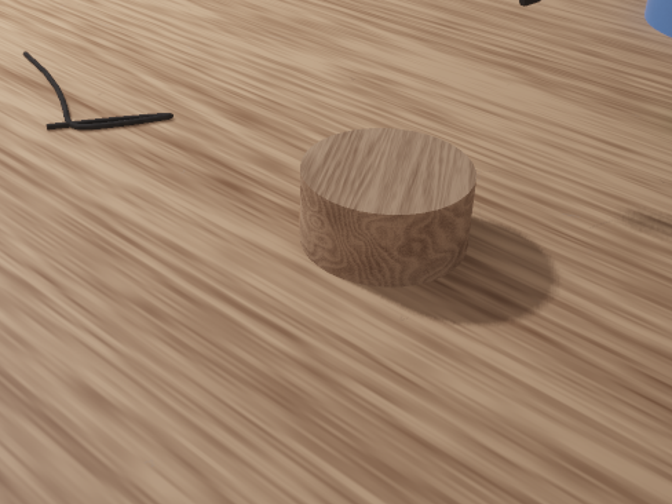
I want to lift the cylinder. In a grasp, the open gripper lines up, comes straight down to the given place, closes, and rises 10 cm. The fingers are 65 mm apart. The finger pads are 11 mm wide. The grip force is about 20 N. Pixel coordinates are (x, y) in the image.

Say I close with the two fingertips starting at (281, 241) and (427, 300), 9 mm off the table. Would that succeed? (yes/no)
no
